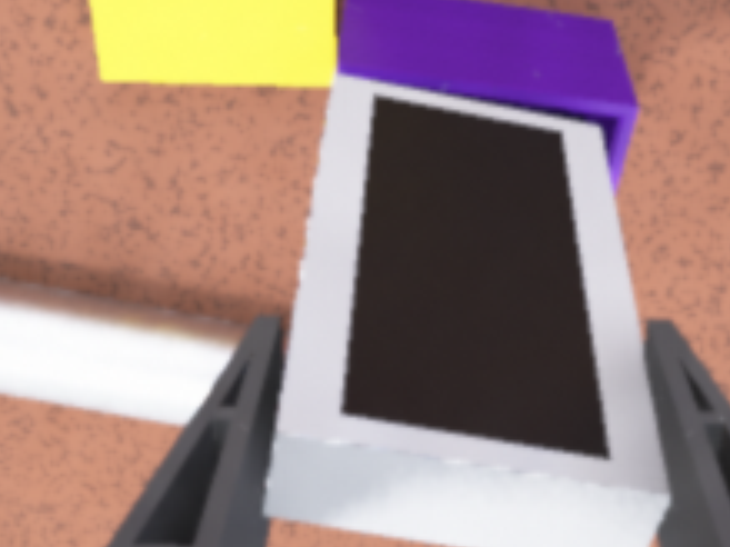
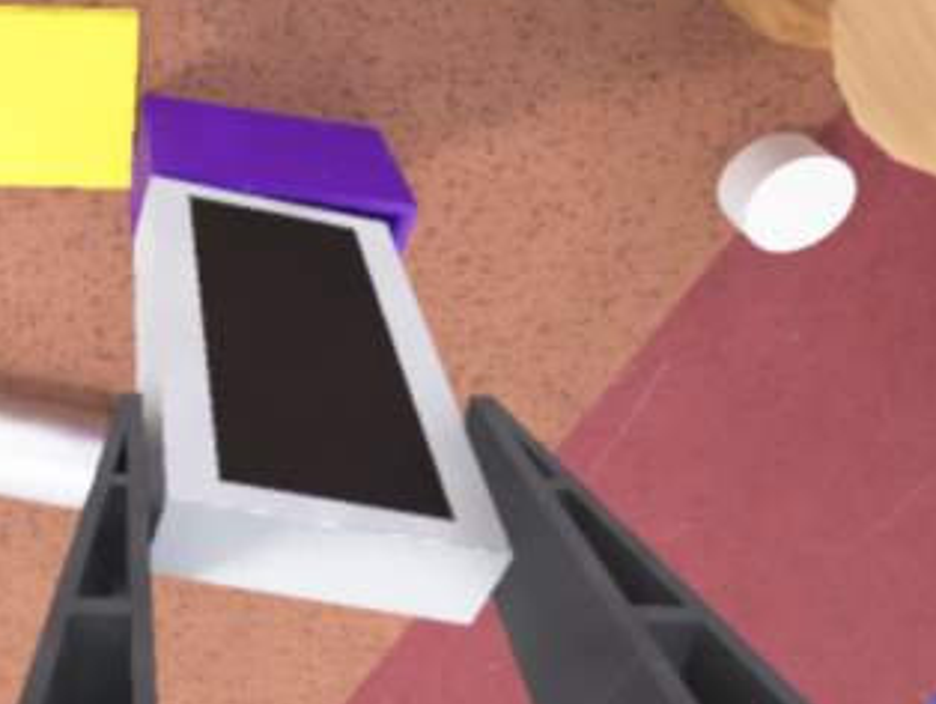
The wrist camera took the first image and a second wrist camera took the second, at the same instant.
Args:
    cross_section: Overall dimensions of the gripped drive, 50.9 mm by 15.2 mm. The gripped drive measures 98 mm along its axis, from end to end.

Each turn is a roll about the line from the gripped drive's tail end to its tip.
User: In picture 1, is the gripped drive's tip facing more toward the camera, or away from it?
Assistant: Away

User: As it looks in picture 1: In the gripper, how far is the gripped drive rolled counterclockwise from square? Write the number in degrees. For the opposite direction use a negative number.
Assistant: -12.0
